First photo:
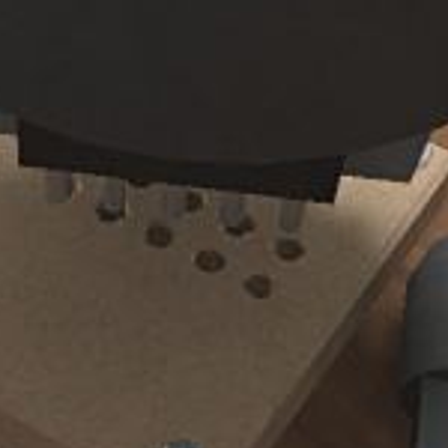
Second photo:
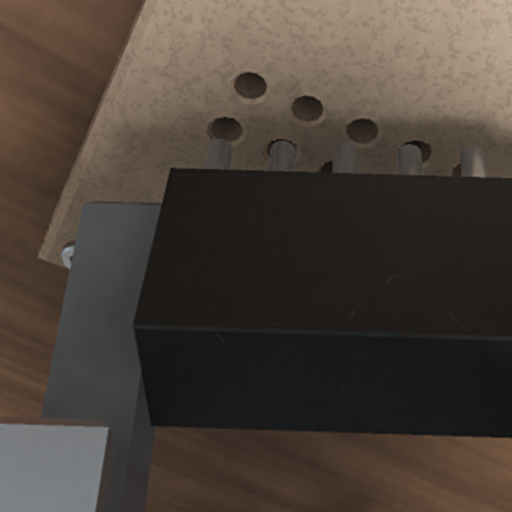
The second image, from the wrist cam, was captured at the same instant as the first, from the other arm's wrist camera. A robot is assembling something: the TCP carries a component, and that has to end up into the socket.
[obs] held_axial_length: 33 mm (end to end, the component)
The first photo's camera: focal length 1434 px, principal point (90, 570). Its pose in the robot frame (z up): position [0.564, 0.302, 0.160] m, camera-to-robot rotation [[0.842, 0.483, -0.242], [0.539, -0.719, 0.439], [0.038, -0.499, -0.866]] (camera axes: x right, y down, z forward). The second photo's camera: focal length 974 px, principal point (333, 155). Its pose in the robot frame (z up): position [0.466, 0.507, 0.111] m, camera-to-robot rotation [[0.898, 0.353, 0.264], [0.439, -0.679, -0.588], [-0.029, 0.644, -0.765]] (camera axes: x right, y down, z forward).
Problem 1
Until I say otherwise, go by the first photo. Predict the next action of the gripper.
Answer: Twist the component 25° clockwise, as seen from its rear end. Then push it straight in.

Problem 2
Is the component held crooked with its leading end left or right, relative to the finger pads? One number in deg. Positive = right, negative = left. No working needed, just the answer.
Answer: 0
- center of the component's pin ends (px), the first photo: (175, 189)
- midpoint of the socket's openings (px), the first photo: (174, 216)
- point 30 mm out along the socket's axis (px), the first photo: (196, 40)
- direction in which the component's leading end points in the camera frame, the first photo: [-0.04, 0.50, 0.87]
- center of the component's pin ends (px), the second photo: (345, 175)
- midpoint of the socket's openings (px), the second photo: (348, 154)
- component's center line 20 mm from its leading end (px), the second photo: (341, 291)
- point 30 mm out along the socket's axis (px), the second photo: (344, 329)
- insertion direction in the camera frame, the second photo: [0.03, -0.64, 0.76]
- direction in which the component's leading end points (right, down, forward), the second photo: [0.03, -0.64, 0.76]
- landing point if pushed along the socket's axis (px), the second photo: (346, 152)
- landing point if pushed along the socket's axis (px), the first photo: (172, 214)
